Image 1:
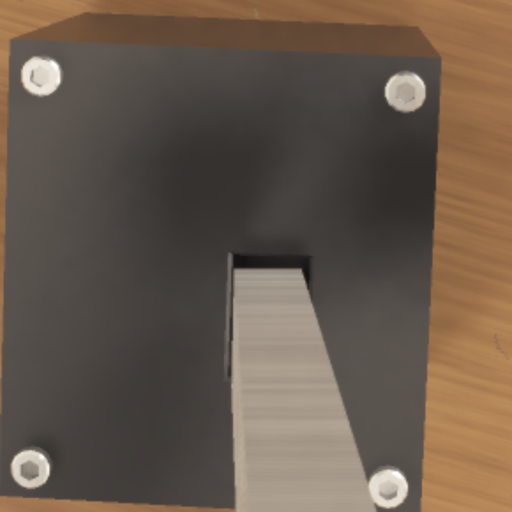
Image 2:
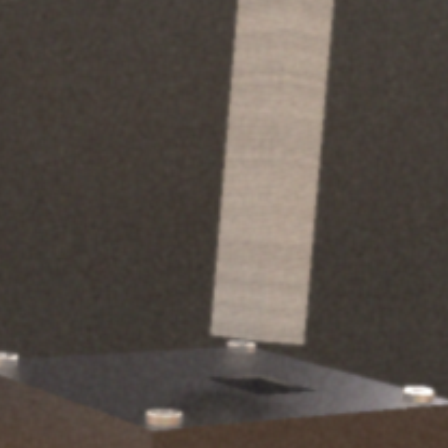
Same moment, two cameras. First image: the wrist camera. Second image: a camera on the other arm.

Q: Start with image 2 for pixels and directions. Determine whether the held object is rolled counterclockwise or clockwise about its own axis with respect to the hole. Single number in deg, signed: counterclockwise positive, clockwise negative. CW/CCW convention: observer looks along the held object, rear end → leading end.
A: 1
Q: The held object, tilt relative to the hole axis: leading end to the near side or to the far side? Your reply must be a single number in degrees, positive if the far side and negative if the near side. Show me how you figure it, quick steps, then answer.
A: If it were straight, the held object would be seen about 82° from end-on
It's seen about 88° from end-on
Its rear end leans 88 - 82 = 6° to the far side, so its leading end points to the near side
Answer: -6
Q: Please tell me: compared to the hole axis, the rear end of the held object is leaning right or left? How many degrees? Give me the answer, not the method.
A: Right, 3°
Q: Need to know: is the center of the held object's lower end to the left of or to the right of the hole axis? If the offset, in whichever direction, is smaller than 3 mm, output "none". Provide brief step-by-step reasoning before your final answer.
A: Leading end at [256, 339], hole at [259, 384]
Gap along the axis ≈ 8.9 mm
Pushed straight in, it lands at [255, 382]
Its miss has a component of 4.5 px left
Scale that way ≈ 4.99 px/mm
Offset = 4.5 / 4.99 = 0.9 mm
Answer: none
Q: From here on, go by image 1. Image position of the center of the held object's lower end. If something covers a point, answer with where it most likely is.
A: [266, 327]
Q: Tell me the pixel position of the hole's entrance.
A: [268, 319]
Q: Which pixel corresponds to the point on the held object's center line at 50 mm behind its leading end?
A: [287, 465]
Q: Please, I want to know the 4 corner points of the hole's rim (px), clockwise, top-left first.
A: [231, 255], [310, 259], [305, 382], [227, 378]
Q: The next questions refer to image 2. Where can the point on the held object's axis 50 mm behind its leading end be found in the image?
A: [277, 89]
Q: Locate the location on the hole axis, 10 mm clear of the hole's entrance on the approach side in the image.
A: [261, 335]
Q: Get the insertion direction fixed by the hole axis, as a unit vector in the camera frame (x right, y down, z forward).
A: [-0.07, 0.98, 0.20]
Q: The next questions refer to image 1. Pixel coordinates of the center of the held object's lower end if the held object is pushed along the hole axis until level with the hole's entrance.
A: [270, 307]
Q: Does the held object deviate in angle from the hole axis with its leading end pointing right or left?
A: Left
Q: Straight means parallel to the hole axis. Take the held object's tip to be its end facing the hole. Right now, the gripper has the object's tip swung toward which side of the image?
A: Left
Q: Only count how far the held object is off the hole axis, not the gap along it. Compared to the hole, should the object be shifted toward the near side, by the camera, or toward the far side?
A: Toward the far side, 1.9 mm.
